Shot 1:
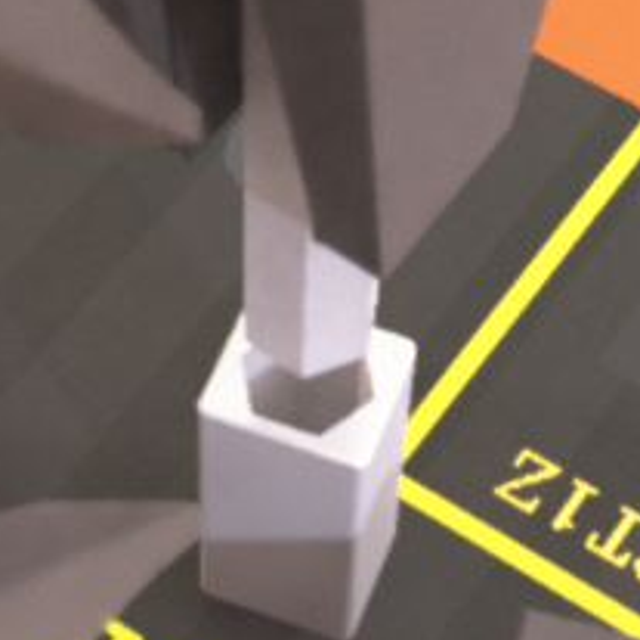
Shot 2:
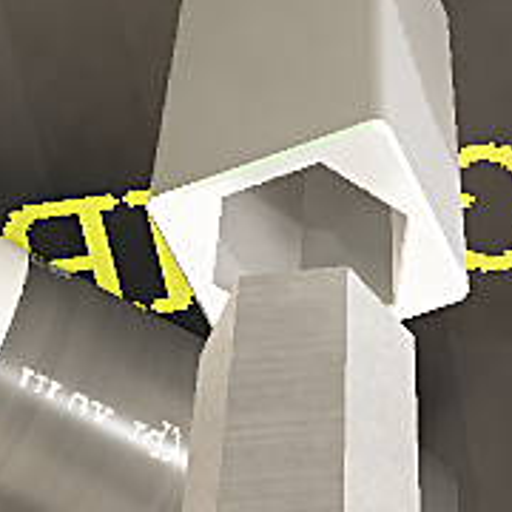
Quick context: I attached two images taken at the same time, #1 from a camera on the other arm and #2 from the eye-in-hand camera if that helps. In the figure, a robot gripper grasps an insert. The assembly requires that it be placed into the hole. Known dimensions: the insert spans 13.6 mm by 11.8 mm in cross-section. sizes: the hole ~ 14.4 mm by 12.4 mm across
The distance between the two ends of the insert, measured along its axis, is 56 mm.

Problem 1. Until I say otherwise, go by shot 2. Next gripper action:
Twist the insert 16 degrees anticlockwise, as seen from its tail end. Then guide it straight in.
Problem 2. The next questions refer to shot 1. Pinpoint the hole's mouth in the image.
(307, 374)
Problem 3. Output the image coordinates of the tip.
(310, 322)
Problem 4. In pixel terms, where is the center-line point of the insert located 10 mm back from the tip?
(312, 262)
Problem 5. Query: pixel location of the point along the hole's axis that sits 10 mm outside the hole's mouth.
(309, 317)
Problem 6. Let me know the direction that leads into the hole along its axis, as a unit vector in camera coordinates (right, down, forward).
[-0.01, 0.56, 0.83]
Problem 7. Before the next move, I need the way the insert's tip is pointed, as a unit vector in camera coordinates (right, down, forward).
[-0.01, 0.55, 0.83]
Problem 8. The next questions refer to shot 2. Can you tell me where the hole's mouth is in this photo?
(308, 252)
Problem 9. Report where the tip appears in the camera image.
(306, 338)
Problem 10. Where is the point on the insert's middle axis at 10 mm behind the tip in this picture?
(301, 449)
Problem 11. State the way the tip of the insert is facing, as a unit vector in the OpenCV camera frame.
[0.04, -0.42, 0.91]
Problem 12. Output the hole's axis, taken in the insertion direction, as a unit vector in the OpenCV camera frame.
[0.04, -0.41, 0.91]
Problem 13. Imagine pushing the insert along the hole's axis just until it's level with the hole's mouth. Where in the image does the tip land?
(310, 252)
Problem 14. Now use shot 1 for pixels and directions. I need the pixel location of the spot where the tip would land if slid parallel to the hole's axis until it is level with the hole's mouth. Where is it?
(308, 374)
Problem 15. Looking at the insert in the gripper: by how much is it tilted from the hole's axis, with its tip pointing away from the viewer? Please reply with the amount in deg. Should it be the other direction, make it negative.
0
